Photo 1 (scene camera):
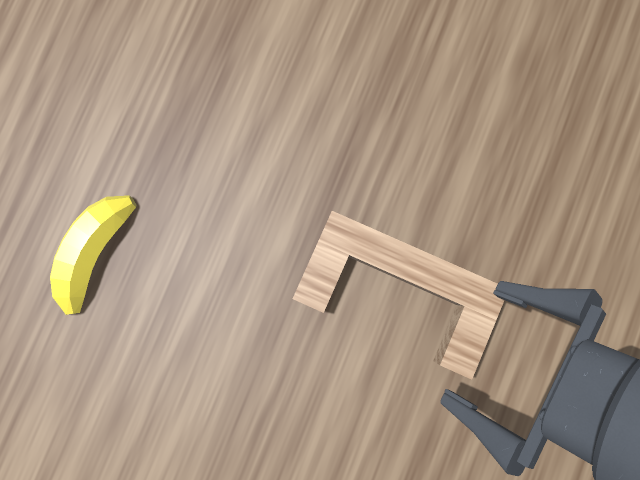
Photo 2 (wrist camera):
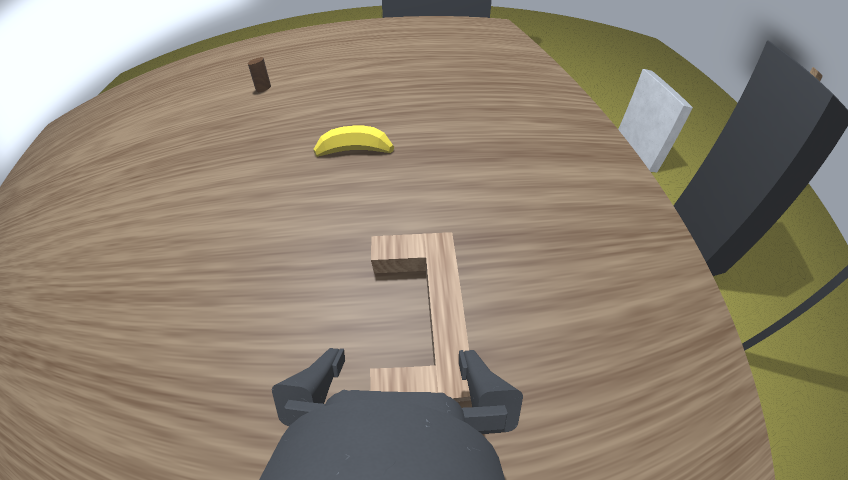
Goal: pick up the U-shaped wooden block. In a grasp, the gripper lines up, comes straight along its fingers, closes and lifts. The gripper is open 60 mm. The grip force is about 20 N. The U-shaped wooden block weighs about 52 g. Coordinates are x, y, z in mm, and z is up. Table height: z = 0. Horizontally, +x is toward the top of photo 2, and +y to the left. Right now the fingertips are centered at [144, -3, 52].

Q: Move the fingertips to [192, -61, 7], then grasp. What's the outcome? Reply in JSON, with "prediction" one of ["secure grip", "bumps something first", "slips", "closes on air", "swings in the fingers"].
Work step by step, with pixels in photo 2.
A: Open fingertips: [445, 309] and [526, 307]
Their height above the table: 7 mm
Way in: a finger hits the U-shaped wooden block at [444, 324].
Answer: {"prediction": "bumps something first"}
